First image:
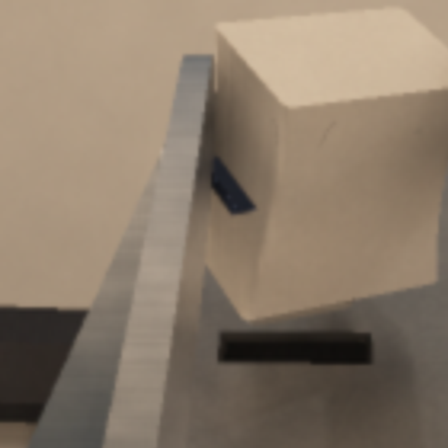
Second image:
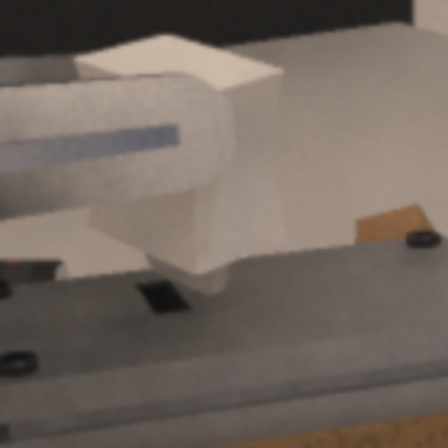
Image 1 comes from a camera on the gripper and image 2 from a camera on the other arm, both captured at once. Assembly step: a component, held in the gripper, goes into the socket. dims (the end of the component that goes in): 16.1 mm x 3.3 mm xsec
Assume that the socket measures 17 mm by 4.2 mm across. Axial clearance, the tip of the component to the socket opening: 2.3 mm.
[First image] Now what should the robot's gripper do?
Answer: Swing the component's back end 10 degrees left, pivoting on its leading end. Roll it 29 degrees clockwise, as seen from its back end. Shift the component 4 mm toward the camera. Then push it straight in.

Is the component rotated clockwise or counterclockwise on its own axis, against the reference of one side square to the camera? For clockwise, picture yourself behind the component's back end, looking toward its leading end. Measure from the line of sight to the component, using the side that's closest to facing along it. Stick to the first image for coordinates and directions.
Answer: Counterclockwise

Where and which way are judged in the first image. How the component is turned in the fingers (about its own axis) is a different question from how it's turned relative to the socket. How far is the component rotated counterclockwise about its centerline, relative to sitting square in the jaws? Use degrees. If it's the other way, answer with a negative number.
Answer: 29

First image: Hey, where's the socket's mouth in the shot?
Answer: [295, 347]

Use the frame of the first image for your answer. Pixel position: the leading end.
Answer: [296, 309]

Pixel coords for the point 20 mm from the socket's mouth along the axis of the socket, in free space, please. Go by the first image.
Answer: [295, 200]

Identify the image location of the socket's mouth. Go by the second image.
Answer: [162, 296]

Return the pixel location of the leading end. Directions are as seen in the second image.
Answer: [186, 279]

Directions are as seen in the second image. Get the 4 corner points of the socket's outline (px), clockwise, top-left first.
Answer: [139, 284], [165, 281], [186, 309], [159, 312]

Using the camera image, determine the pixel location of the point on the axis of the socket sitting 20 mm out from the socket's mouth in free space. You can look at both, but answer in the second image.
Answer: [152, 172]

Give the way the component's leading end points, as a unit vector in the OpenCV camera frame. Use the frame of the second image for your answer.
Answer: [-0.01, 0.90, 0.44]

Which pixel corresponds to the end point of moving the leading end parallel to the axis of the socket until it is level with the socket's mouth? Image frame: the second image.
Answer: [187, 293]

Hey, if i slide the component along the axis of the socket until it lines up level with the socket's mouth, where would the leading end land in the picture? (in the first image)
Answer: [296, 325]

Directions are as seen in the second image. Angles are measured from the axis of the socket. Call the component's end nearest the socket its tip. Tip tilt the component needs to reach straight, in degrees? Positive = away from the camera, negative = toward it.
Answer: -10°

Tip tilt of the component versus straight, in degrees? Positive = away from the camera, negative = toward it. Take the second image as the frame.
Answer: +10°
